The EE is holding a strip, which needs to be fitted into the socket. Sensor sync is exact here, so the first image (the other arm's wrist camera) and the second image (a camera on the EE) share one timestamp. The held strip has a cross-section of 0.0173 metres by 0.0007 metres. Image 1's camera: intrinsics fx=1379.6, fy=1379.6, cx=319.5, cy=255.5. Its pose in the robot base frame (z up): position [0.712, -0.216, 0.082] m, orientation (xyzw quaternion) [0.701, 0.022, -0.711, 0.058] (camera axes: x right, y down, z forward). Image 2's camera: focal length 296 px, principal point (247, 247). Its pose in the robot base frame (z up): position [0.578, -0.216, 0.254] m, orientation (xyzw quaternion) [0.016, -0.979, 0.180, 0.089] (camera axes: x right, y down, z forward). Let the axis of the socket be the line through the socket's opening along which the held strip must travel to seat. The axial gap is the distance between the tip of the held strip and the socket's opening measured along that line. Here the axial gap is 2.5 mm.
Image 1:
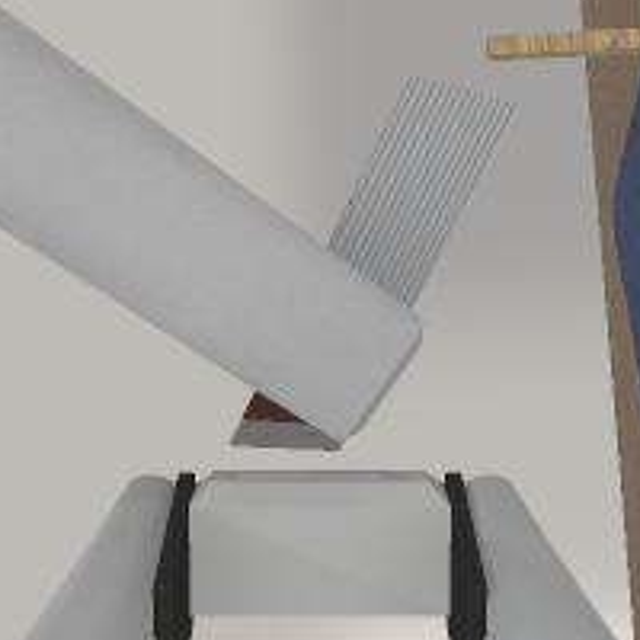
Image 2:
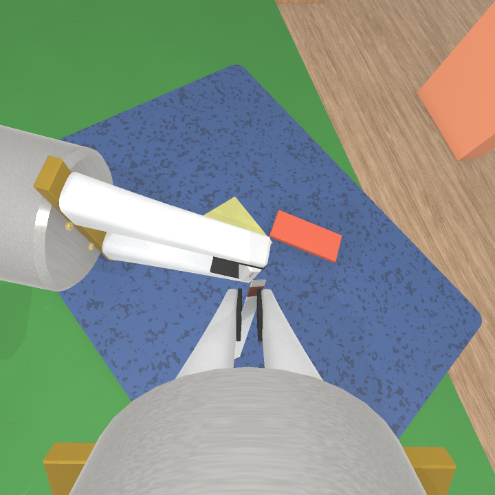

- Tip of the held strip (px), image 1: (285, 447)
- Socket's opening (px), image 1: (307, 476)
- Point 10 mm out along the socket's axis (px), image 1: (307, 396)
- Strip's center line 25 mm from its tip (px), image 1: (370, 281)
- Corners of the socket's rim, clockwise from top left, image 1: (235, 474), (380, 474), (381, 477), (234, 477)
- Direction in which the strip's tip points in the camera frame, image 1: [-0.42, 0.84, 0.34]
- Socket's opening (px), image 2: (250, 276)
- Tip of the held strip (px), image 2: (259, 279)
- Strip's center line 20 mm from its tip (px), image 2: (248, 311)
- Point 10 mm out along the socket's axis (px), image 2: (250, 293)
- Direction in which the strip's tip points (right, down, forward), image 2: [0.31, -0.95, -0.08]
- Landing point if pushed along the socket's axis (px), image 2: (259, 275)
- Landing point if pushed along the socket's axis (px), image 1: (285, 466)
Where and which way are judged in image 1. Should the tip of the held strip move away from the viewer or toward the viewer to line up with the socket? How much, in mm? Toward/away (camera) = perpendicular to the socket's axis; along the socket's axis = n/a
Toward, 5 mm
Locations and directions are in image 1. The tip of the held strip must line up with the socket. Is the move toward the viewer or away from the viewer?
Toward
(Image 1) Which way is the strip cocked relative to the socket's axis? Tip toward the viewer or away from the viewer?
Away
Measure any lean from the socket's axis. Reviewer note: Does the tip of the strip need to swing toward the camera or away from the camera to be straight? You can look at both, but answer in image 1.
The tip needs to swing 16° toward the camera.
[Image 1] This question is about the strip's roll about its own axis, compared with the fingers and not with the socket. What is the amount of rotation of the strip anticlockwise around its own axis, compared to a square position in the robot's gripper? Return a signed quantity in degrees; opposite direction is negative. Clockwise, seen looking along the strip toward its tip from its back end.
30
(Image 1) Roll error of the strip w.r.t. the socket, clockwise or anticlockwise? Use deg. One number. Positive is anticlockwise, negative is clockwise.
36
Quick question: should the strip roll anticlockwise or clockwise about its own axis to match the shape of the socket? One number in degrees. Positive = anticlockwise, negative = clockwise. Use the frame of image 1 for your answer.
-36
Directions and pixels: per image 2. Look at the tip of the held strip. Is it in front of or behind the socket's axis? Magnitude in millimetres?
In front, 2 mm
